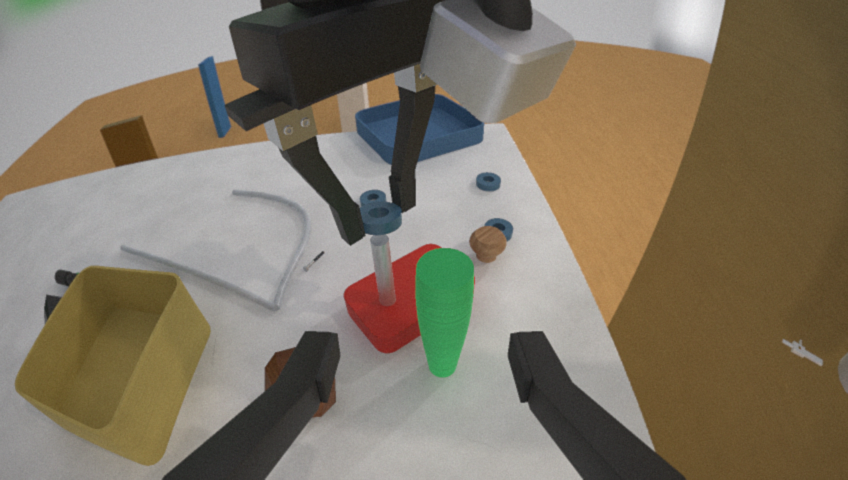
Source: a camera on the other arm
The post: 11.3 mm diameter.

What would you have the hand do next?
Tilt the held part's top 8° toward the camera, pivoting on its bottom. Shift the held part 1.3 mm left. Then guide it straight on.

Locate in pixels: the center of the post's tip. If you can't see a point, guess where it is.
(379, 239)

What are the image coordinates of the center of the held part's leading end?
(379, 223)

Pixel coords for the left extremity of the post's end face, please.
(370, 240)

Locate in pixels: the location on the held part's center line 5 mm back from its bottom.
(378, 215)

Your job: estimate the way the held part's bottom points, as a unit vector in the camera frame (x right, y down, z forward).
[0.02, 0.83, 0.56]

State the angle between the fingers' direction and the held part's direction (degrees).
10°

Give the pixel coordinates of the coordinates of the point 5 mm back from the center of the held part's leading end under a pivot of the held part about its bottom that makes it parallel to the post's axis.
(378, 216)

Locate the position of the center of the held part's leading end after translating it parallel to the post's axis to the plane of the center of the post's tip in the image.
(381, 238)

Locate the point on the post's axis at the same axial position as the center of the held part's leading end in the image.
(377, 223)
